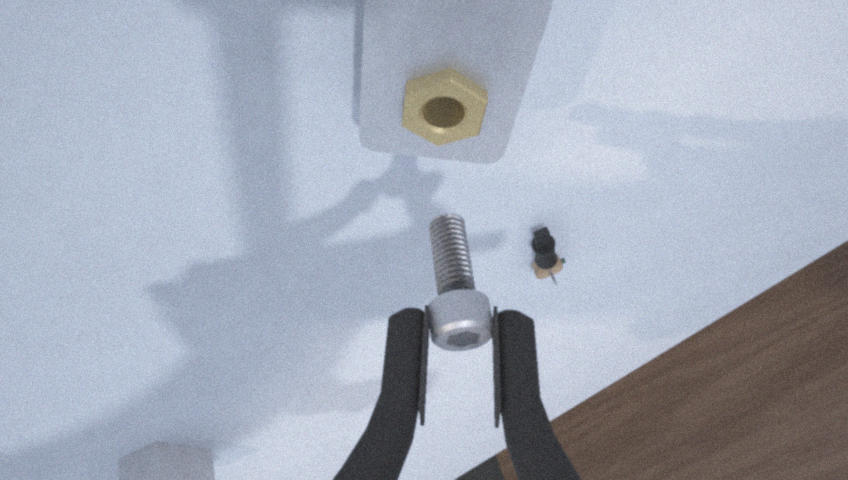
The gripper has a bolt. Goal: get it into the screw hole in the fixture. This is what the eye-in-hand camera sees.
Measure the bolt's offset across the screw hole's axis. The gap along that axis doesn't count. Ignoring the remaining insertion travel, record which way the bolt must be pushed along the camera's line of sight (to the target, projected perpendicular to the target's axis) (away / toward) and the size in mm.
Toward, 11.5 mm
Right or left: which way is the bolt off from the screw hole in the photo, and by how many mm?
Right, 1.5 mm
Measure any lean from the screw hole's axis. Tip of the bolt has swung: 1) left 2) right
1
